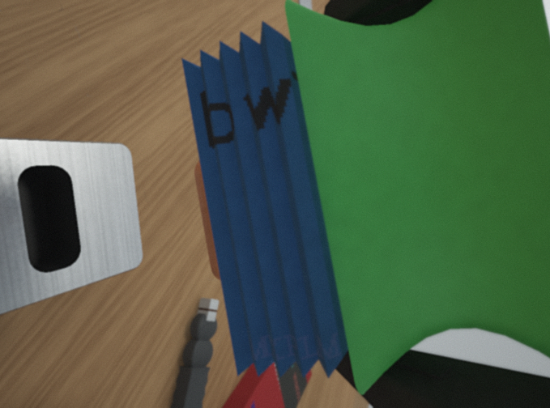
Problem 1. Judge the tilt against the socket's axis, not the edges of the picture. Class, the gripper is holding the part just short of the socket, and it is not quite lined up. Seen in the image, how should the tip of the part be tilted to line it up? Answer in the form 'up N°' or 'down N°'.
up 10°
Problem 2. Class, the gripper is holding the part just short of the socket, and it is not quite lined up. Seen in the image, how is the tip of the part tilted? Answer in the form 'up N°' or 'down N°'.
down 10°
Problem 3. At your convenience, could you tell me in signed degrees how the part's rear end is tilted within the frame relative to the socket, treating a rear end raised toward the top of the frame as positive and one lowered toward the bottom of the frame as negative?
+10°
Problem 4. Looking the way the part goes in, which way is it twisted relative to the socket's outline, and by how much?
Clockwise, 4°
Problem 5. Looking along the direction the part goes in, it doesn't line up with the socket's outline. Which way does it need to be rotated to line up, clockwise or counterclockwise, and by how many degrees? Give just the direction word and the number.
counterclockwise 4
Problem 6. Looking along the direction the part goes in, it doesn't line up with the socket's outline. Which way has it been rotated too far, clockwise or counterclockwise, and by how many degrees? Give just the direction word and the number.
clockwise 4
